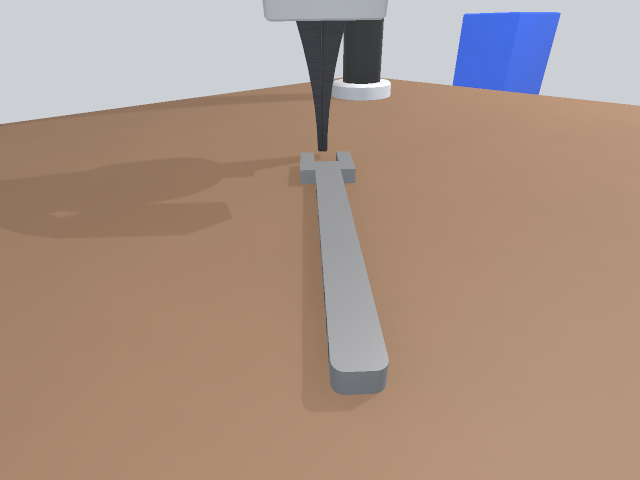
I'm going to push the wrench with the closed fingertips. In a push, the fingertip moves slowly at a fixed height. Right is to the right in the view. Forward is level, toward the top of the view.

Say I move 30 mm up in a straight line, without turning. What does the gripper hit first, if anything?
Nothing
